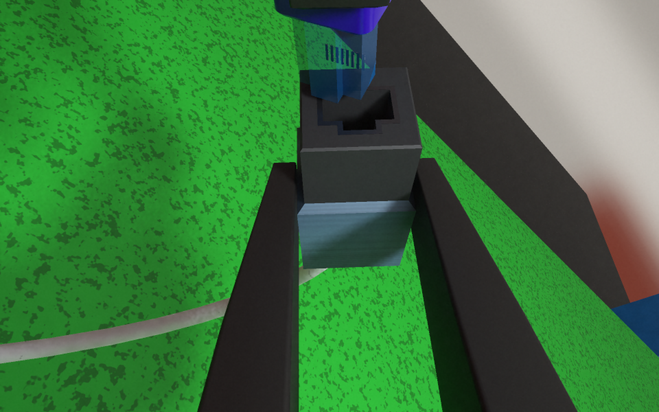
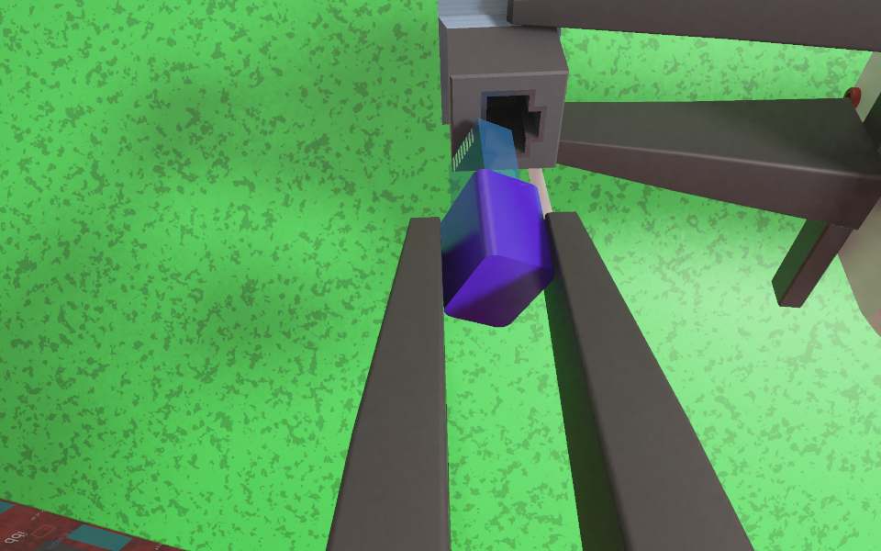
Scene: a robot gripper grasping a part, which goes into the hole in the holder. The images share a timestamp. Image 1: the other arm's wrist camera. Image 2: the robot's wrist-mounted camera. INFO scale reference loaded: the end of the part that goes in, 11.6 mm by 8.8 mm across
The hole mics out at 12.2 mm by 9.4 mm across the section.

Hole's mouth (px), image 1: (357,105)
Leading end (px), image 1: (337,79)
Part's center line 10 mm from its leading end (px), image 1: (335,31)
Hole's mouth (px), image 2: (506,126)
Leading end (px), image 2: (478,147)
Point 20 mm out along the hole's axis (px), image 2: (518,203)
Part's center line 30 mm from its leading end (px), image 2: (495,279)
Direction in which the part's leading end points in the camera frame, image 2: [-0.04, -0.78, 0.62]
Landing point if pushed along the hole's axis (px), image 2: (478,142)
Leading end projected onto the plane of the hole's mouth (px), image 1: (337,85)
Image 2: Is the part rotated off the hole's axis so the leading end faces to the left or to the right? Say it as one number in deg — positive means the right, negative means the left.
-1
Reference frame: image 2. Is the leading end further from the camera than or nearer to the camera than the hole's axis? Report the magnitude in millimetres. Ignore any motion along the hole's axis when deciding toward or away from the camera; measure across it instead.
Further, 2.5 mm
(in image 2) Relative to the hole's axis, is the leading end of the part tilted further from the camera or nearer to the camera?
Nearer
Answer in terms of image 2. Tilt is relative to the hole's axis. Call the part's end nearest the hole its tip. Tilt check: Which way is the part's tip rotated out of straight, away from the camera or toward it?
The tip is rotated 3° toward the camera.
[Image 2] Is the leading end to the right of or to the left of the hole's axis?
Left
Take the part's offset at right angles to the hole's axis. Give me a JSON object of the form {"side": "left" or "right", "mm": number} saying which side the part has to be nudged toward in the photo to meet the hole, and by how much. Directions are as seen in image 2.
{"side": "right", "mm": 5.3}
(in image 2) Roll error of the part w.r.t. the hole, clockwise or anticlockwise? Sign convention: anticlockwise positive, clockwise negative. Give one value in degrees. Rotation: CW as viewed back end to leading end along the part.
-27
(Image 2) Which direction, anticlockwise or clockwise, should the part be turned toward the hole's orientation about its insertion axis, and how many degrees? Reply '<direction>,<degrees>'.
anticlockwise,27
